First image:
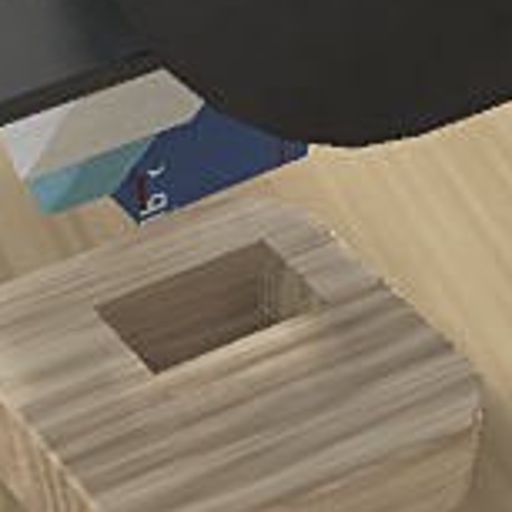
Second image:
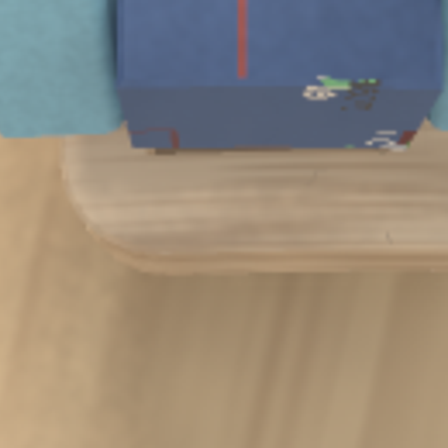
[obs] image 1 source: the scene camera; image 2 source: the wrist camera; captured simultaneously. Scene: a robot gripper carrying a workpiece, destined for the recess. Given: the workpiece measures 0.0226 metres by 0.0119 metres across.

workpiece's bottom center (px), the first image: (196, 166)
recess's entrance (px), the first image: (210, 305)
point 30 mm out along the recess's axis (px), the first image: (223, 102)
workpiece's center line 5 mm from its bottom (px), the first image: (195, 131)
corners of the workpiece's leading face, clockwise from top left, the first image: (91, 174), (249, 110), (302, 157), (140, 224)
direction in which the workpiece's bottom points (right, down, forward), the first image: [0.12, 0.72, 0.68]
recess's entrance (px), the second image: (273, 84)
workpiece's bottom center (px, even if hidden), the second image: (269, 81)
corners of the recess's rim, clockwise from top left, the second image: (144, 24), (398, 19), (403, 150), (146, 155)
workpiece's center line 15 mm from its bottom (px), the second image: (276, 30)
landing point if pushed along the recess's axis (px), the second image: (270, 133)
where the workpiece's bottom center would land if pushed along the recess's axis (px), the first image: (189, 280)
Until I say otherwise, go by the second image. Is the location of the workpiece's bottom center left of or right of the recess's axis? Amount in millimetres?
0.3 mm left
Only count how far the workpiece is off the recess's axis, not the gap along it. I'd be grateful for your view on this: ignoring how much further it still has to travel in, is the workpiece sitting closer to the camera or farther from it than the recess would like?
closer
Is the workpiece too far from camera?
No
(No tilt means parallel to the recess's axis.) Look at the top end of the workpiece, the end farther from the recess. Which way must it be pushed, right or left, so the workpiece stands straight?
Left
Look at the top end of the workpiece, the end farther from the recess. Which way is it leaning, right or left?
Right
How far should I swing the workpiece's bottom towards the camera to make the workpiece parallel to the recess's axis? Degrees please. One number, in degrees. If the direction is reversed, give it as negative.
+2
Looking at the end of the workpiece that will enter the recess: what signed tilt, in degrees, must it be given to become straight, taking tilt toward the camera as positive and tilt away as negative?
2°
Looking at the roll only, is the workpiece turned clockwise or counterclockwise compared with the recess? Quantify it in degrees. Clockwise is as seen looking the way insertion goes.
1 deg clockwise
